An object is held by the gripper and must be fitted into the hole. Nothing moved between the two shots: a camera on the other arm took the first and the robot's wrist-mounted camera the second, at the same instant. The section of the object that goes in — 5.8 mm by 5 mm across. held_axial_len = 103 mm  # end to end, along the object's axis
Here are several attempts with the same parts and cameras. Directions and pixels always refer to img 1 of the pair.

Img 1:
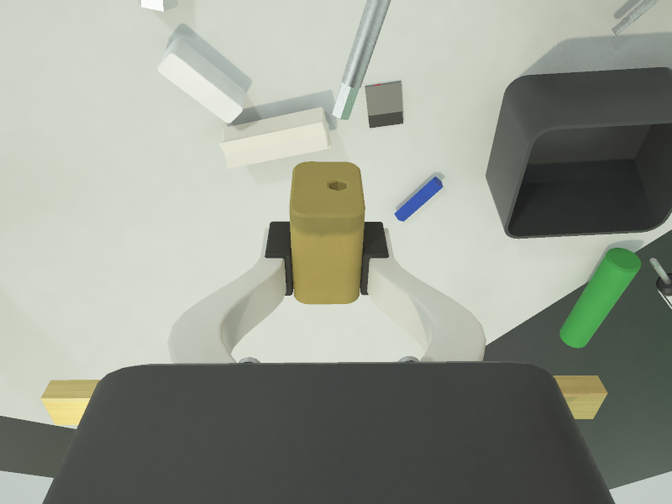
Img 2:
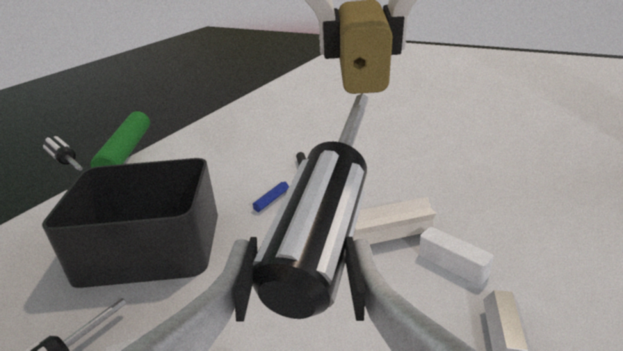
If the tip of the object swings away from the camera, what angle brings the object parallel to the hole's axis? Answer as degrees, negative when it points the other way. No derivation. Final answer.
0
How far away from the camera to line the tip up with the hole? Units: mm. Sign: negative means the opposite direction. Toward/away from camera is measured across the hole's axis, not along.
-6.9
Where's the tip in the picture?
(340, 116)
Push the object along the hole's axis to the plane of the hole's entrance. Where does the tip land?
(338, 173)
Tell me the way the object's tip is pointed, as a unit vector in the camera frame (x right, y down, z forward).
[-0.30, 0.74, 0.60]

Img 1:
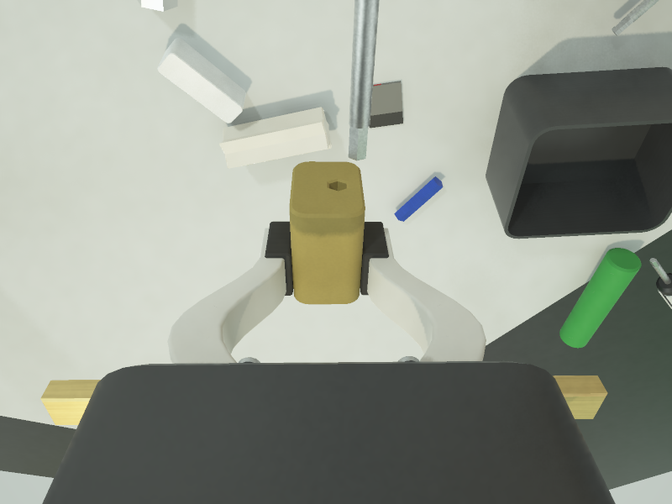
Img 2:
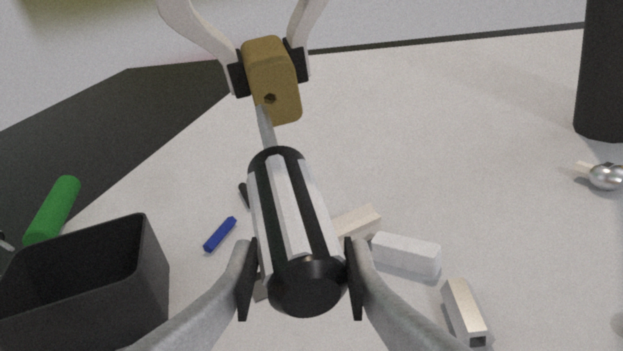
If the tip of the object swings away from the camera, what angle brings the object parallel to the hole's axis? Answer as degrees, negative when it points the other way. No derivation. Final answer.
-1
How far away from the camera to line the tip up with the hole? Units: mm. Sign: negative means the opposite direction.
1.8
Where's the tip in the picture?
(357, 156)
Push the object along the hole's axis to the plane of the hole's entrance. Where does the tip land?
(355, 188)
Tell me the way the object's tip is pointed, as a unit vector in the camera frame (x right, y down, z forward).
[-0.03, 0.77, 0.64]

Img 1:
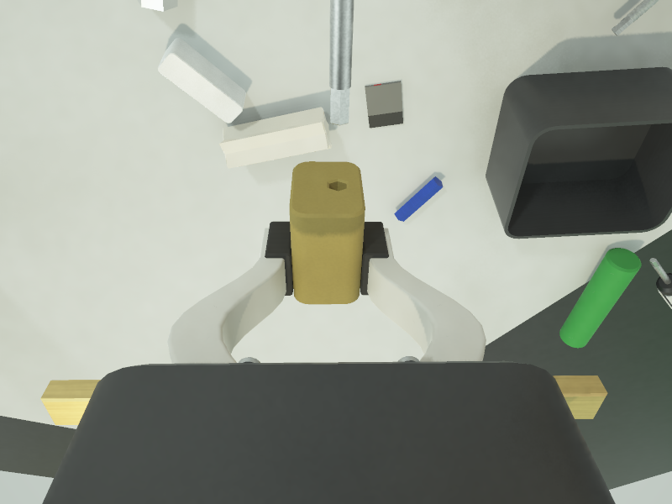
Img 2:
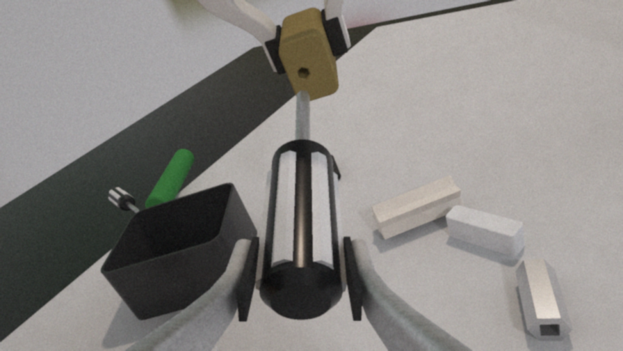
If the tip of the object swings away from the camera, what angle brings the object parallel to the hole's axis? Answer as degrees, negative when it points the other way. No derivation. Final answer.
0
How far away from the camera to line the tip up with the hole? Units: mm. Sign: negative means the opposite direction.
-0.1
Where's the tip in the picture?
(339, 121)
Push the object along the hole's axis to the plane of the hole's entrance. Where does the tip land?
(337, 184)
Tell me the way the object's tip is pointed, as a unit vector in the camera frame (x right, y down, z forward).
[-0.02, 0.78, 0.62]

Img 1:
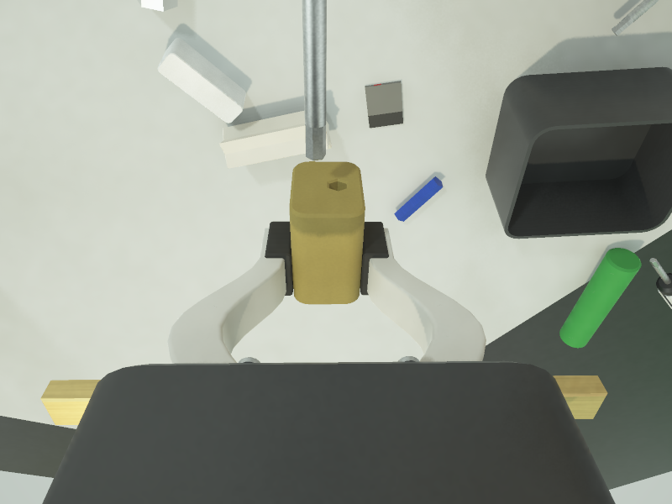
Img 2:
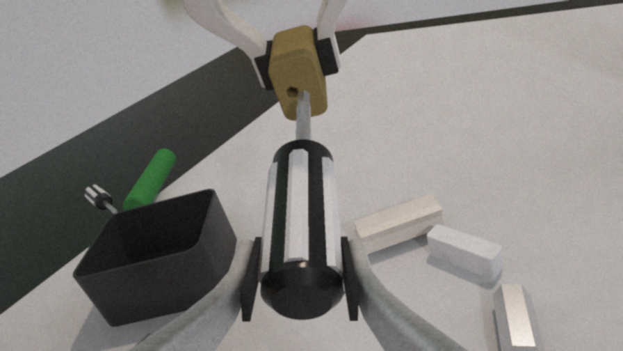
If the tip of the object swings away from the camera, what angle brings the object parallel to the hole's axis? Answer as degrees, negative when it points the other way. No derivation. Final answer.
0
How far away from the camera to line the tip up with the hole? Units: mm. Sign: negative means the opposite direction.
3.6
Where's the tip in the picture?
(315, 156)
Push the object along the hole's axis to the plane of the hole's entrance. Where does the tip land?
(316, 190)
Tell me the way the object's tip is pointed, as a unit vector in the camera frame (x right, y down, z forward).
[-0.02, 0.78, 0.62]
